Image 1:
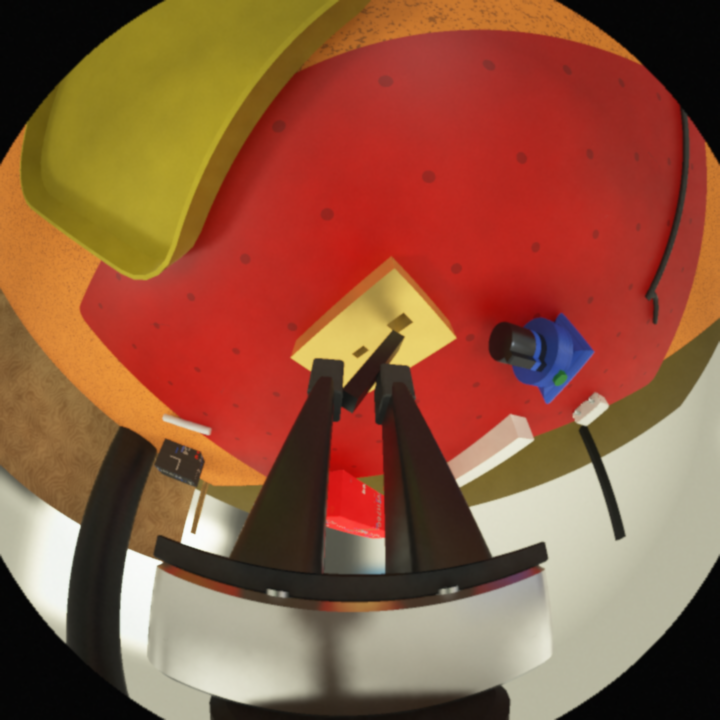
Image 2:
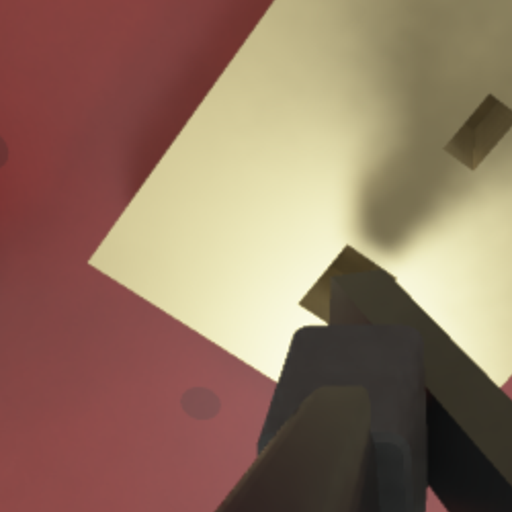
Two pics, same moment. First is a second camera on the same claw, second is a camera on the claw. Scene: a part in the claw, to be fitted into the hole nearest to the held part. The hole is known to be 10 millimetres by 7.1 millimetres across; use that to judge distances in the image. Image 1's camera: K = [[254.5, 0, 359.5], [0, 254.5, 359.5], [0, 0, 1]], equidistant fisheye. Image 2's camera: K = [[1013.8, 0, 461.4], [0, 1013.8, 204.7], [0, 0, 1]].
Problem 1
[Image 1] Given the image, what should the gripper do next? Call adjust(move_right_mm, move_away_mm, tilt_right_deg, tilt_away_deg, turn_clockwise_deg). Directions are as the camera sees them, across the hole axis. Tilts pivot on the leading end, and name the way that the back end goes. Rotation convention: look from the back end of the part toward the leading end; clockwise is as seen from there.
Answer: adjust(3.0, -1.9, 27, 10, 32)
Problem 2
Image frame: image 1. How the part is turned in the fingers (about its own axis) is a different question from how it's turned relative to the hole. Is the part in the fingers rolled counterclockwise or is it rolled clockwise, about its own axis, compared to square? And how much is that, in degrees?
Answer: 7° clockwise
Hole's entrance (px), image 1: (399, 323)
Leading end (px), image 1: (395, 340)
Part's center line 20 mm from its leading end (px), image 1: (374, 367)
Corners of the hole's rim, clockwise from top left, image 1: (386, 325), (403, 312), (413, 322), (396, 334)
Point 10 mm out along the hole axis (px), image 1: (402, 337)
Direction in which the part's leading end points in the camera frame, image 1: [0.49, -0.55, 0.67]
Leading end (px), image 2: (355, 310)
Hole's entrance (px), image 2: (347, 291)
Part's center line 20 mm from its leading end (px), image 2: (441, 410)
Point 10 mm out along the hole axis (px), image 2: (336, 337)
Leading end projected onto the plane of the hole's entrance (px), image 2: (364, 269)
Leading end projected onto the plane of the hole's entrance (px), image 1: (393, 328)
